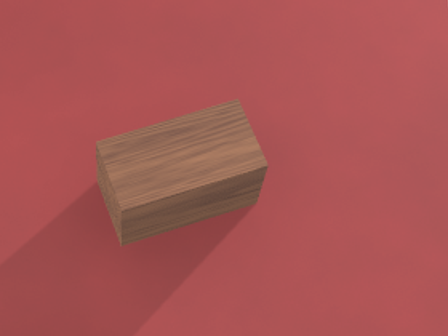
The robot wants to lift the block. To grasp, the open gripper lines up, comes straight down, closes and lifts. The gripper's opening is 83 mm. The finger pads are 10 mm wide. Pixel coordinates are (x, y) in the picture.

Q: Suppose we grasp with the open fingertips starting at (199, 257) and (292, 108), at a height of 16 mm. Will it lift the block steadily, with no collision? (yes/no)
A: no
